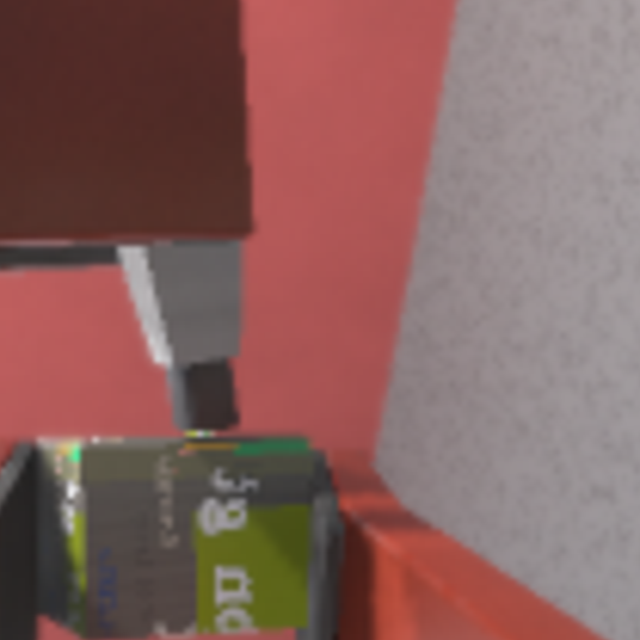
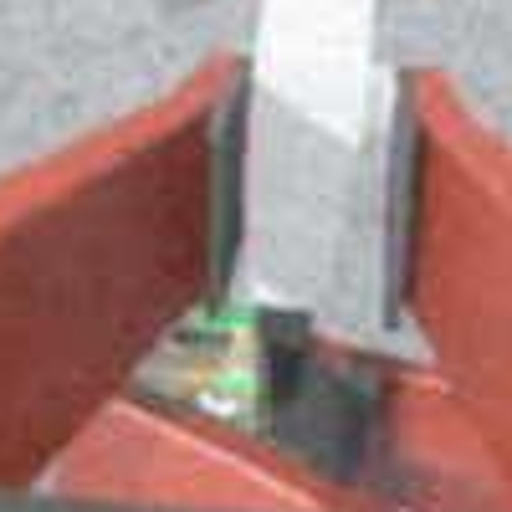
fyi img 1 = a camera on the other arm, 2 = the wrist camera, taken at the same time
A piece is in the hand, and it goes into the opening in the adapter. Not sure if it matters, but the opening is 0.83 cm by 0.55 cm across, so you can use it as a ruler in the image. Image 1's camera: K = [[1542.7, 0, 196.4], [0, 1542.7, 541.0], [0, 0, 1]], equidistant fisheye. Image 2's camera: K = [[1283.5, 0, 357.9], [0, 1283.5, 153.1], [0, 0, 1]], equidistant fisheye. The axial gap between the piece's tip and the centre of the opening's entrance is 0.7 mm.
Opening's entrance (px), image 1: (176, 436)
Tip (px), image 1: (207, 427)
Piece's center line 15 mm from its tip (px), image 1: (183, 269)
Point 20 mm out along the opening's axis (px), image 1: (170, 239)
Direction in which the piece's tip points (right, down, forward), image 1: [0.15, 0.97, 0.20]
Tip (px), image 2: (281, 335)
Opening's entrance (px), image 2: (203, 336)
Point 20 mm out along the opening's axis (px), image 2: (203, 199)
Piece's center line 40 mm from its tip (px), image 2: (315, 63)
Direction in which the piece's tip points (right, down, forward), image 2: [-0.13, 0.91, 0.40]
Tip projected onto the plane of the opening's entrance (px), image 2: (281, 340)
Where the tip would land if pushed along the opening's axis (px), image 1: (207, 435)

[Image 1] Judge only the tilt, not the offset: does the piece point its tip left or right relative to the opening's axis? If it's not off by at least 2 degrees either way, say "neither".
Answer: Right

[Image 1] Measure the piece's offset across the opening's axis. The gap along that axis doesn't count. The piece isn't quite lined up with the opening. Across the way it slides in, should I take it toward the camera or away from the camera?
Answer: away

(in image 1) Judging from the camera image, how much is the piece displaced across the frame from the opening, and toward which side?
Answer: 3 mm toward the right

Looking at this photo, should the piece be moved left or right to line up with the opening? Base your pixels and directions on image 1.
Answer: It should be moved left.

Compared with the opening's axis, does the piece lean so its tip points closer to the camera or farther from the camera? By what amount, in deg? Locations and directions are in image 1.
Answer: Farther, 8 degrees

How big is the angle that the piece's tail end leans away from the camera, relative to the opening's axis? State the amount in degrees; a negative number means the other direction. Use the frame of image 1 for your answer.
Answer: -8

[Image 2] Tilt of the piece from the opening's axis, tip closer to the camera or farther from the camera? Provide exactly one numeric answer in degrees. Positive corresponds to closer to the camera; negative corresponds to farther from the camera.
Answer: -9

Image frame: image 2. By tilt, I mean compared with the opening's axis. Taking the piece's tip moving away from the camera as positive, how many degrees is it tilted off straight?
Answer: 9°
